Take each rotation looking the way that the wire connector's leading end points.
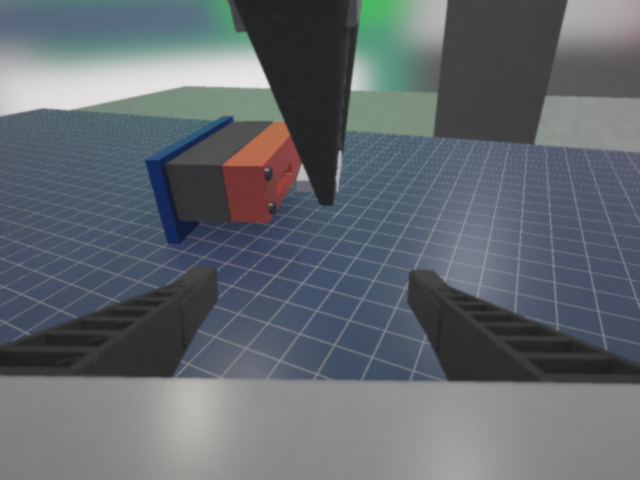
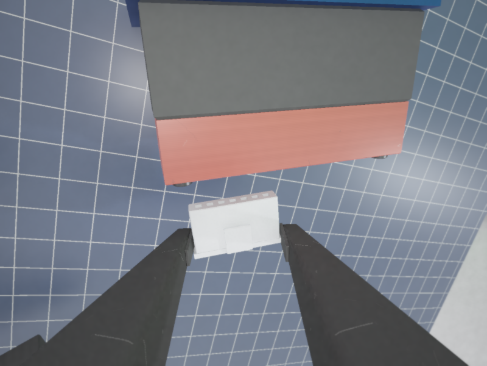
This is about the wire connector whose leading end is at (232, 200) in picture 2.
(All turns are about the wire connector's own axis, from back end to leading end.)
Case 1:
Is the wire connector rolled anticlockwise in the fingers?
no
